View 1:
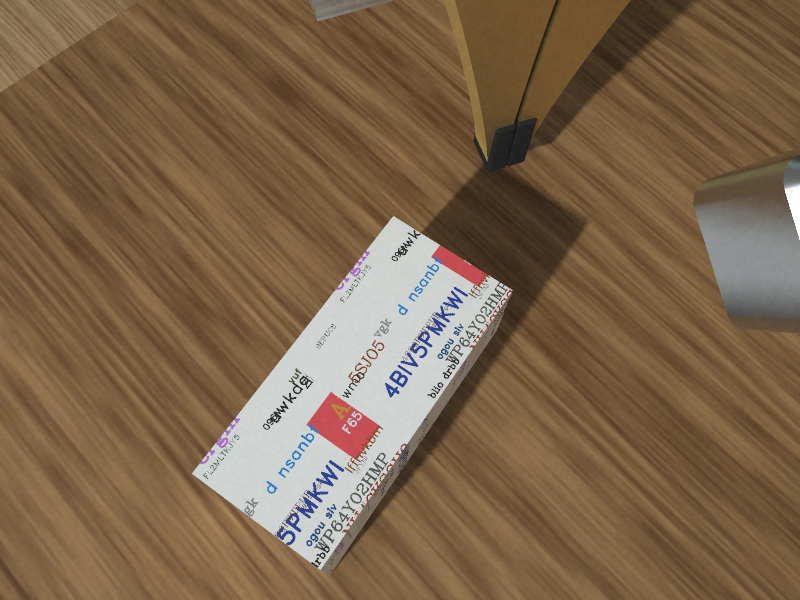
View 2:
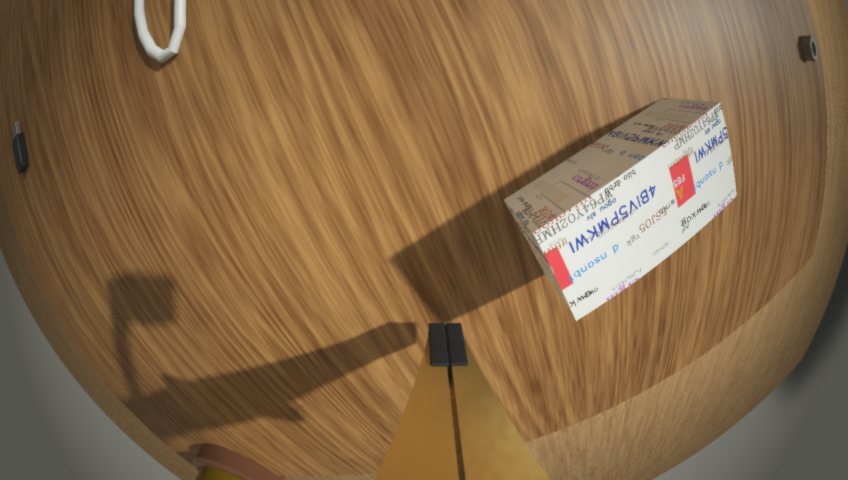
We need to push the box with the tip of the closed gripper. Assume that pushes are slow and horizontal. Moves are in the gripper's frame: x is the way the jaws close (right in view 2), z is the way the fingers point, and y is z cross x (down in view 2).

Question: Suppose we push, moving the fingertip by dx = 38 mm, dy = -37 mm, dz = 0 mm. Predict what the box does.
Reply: It slides along with almost no turn.

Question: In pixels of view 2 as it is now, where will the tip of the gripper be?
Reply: [561, 245]

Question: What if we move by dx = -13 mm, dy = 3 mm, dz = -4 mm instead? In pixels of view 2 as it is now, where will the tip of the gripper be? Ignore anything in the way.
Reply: [408, 349]

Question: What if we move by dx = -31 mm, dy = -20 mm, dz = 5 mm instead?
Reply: [357, 281]
